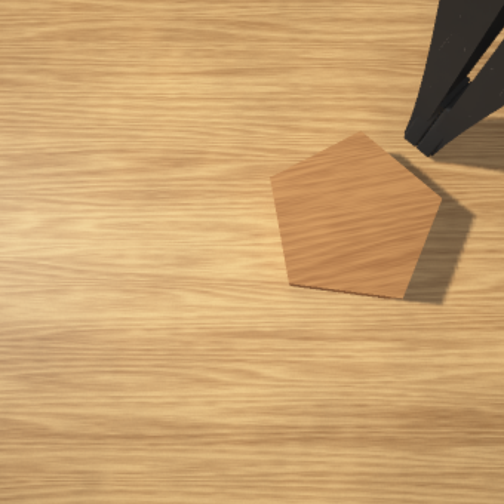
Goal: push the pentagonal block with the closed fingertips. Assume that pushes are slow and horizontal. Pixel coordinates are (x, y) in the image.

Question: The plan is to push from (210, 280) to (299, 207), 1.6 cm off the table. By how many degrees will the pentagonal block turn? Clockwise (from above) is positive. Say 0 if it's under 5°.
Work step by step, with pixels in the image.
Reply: In the image, it goes mostly right.
The center of mass is at (349, 220).
The push's line passes above the center of mass.
Pushing right, above the center of mass, turns it clockwise.
Answer: 16
